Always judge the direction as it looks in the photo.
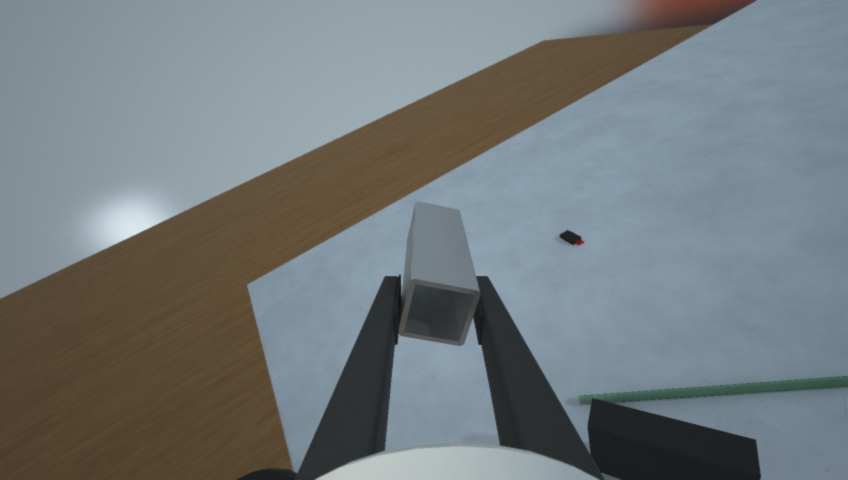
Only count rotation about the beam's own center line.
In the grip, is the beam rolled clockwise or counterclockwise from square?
Clockwise
